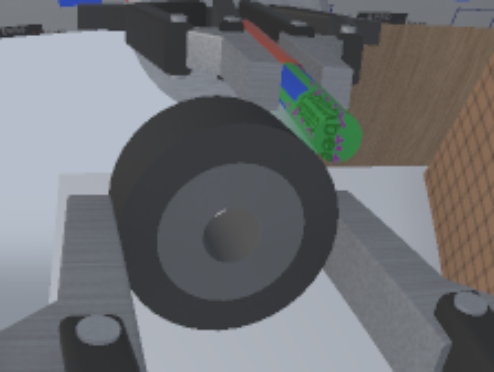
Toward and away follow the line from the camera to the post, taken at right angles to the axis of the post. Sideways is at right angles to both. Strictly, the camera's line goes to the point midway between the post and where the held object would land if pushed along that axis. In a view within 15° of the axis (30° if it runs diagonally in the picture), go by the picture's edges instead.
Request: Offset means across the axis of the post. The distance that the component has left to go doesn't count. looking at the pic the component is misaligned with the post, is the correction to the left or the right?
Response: to the right
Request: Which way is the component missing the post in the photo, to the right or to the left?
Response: It's missing it to the left.
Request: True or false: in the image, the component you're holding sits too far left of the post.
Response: True
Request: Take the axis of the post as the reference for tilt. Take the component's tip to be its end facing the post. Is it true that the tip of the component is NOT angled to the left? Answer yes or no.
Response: no
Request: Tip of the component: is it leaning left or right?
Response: Left.
